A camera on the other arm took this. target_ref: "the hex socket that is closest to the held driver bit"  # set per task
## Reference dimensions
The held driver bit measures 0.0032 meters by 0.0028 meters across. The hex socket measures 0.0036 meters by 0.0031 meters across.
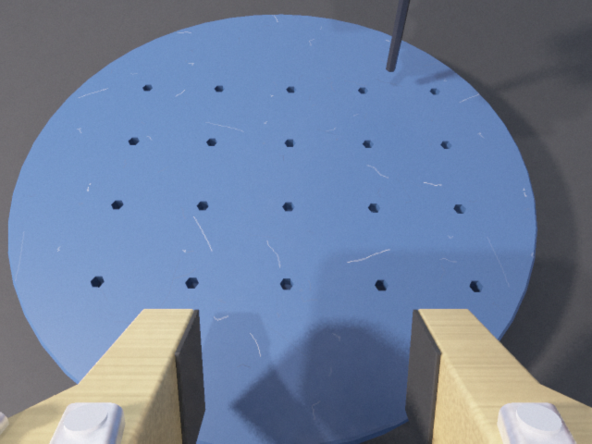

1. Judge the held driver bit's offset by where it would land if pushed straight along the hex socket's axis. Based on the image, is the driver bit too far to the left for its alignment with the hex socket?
No
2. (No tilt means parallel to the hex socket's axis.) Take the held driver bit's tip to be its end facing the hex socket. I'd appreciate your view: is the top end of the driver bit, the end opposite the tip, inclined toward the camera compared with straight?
No
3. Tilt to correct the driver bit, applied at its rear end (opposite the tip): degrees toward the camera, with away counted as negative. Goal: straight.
3°
